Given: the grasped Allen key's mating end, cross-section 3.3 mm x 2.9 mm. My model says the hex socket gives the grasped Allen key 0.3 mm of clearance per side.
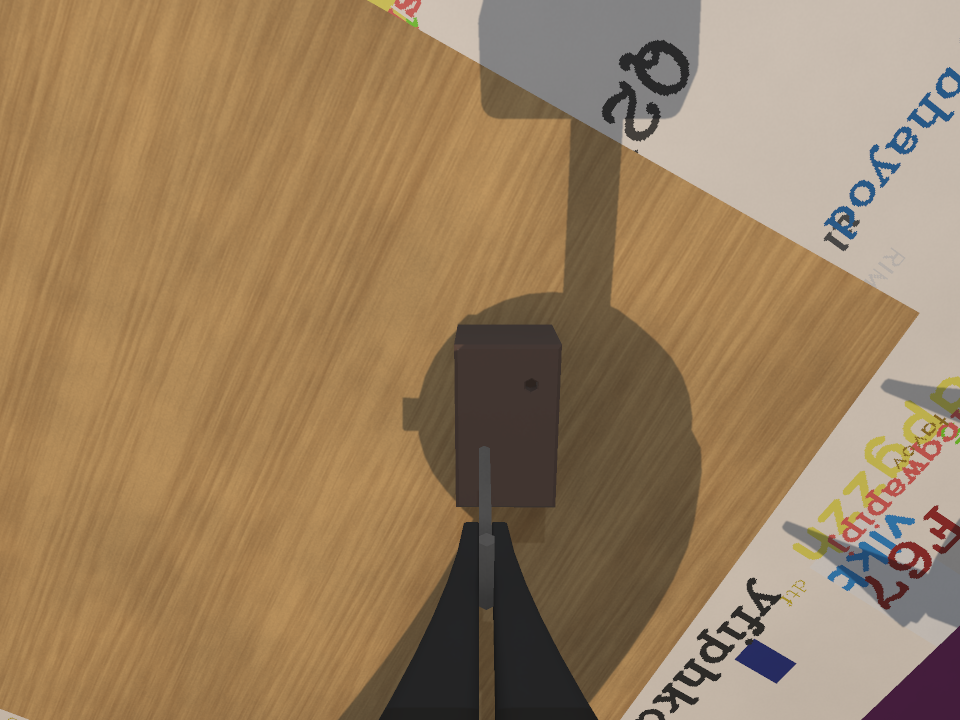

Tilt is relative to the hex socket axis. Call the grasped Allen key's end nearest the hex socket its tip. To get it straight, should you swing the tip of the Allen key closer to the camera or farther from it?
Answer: farther
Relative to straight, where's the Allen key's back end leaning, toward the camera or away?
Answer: It's leaning away from the camera.
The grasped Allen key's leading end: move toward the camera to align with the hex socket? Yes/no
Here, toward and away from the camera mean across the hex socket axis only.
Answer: yes
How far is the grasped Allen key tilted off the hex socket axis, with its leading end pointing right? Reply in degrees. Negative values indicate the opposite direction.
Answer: +1.4
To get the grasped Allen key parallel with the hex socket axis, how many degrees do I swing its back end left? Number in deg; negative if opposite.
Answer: -1.4
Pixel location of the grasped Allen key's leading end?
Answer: (484,450)
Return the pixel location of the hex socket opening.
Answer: (531,385)
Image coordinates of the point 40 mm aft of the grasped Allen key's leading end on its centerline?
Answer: (485,572)
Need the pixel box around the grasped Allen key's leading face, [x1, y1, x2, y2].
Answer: [478, 445, 489, 454]
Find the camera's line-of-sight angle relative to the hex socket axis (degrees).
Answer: 19.0°
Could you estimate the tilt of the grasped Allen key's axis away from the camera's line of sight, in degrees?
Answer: 38.8°
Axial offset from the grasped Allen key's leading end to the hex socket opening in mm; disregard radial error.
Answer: 21.2 mm
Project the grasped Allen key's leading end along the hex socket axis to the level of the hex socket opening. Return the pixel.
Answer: (484,420)
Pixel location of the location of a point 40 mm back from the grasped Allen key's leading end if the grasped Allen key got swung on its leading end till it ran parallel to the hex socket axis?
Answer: (484,533)
